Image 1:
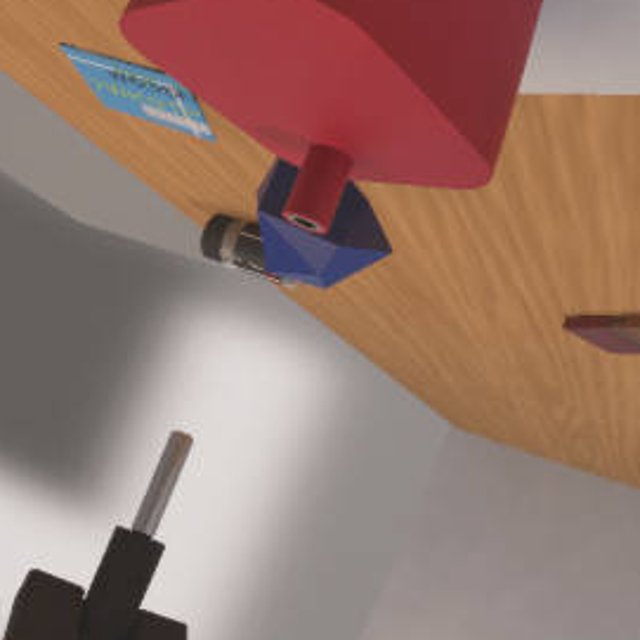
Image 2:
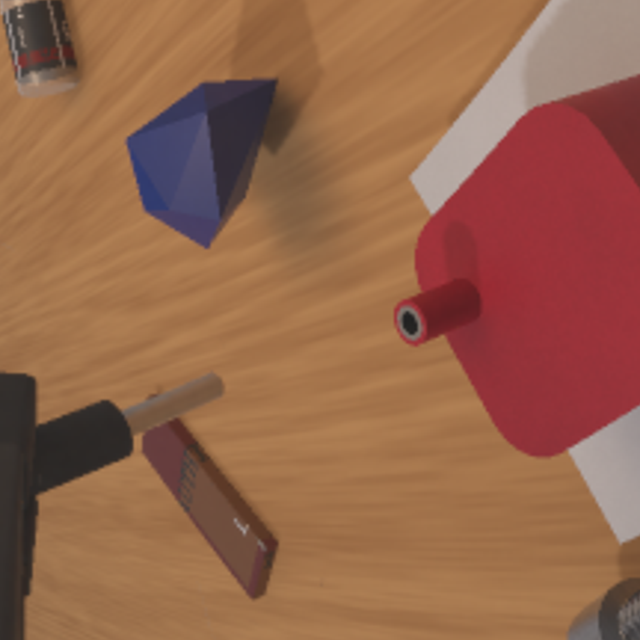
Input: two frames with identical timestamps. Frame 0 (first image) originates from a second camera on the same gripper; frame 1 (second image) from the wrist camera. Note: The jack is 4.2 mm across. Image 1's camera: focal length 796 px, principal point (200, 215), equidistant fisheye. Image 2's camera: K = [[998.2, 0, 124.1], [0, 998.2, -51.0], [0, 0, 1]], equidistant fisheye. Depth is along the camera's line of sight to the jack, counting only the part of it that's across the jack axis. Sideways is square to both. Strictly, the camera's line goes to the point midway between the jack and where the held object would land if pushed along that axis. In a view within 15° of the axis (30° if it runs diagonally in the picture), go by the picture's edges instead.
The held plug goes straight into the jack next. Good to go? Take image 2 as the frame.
Not yet. Tilt the held plug's rear end 5.5 degrees up in the image and 6.0 degrees away from the camera, pivoting on its tip. Move the held plug 1.3 mm down in the image and 6.8 mm away from the camera. Then guide it straight in.
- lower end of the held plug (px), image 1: (183, 433)
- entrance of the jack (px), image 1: (304, 222)
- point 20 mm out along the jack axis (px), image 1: (260, 328)
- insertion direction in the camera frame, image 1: [0.40, -0.90, 0.20]
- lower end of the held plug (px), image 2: (218, 383)
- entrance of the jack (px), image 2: (409, 323)
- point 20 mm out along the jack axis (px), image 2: (316, 358)
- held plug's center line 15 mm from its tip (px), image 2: (133, 421)
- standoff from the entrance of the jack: 41.0 mm
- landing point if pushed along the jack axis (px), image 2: (430, 306)
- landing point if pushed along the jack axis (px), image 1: (281, 205)
